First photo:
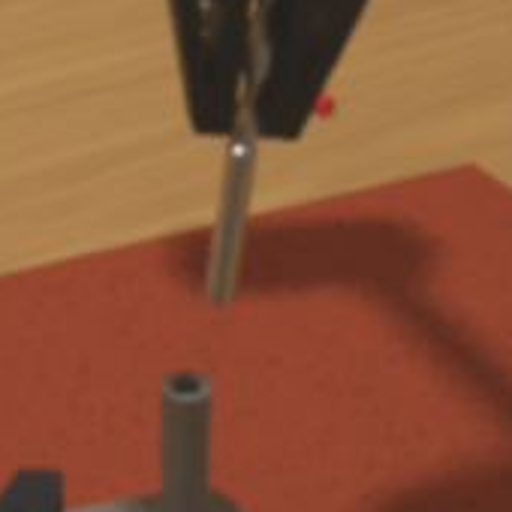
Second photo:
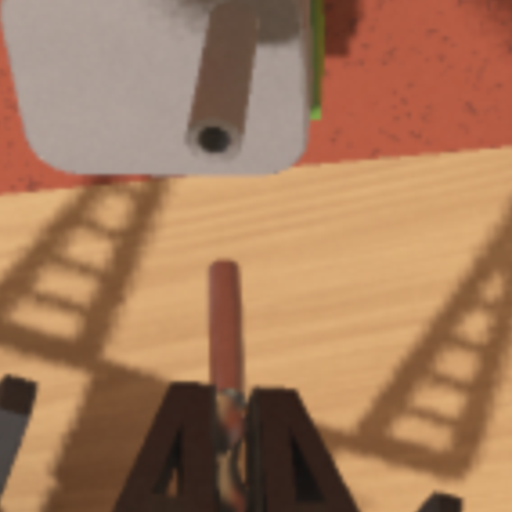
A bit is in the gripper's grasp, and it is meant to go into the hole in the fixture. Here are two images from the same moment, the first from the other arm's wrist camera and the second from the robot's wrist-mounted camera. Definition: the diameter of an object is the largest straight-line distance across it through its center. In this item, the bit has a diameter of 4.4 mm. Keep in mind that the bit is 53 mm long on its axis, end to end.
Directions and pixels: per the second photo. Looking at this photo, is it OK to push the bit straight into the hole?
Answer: No. Tilt the bit's back end 7° left and 5° farther from the camera, pivoting on its leading end. Move the bit 4.0 mm left and 5.2 mm closer to the camera. Then guide it straight in.
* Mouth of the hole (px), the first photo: (186,385)
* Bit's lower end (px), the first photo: (219,299)
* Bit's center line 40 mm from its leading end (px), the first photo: (260,26)
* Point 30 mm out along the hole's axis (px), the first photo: (188,217)
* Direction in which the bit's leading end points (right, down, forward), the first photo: [-0.13, 0.86, 0.50]
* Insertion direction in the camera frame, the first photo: [-0.02, 0.81, 0.59]
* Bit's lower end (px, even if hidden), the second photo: (223,269)
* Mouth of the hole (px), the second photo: (213,141)
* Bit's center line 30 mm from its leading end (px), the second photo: (229,443)
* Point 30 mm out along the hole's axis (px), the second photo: (187,297)
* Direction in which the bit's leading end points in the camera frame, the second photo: [0.05, -0.64, 0.77]
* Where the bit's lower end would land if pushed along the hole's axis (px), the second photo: (237,174)
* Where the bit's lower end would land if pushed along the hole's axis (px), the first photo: (216,403)
